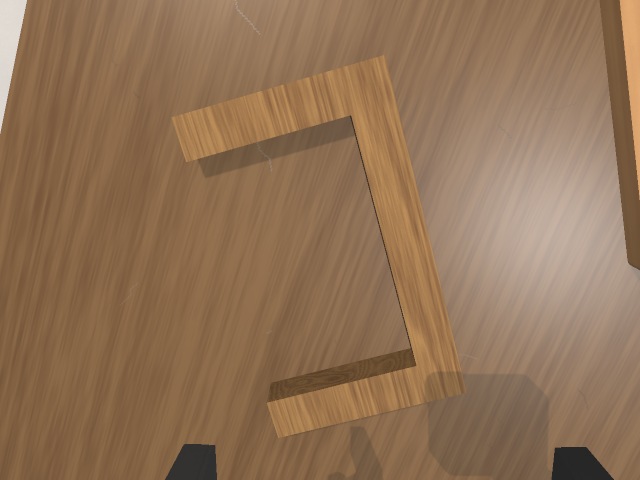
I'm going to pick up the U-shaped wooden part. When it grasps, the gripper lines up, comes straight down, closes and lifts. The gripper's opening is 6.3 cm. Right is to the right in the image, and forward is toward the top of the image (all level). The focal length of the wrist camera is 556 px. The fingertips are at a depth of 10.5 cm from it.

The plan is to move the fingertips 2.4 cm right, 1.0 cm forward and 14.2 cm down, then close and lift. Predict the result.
The fingers miss it, and close on air.

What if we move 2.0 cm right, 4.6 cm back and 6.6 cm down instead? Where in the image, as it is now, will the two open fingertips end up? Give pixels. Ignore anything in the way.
(325, 466) and (520, 468)

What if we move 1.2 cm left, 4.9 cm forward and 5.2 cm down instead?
(204, 182) and (446, 182)
